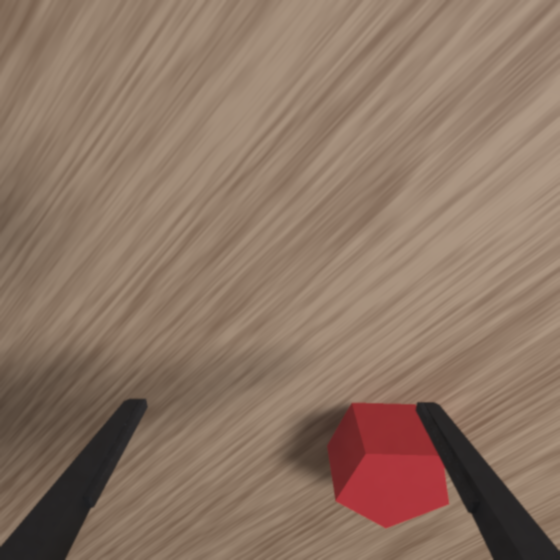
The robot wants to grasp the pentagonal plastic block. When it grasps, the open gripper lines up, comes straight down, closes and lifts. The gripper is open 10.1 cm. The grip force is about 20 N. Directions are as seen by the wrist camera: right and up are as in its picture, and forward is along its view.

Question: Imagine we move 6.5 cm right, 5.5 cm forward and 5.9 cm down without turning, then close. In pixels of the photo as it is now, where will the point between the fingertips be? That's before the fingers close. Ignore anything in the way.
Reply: (397, 471)

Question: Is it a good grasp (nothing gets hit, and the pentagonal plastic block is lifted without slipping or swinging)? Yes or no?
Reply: Yes
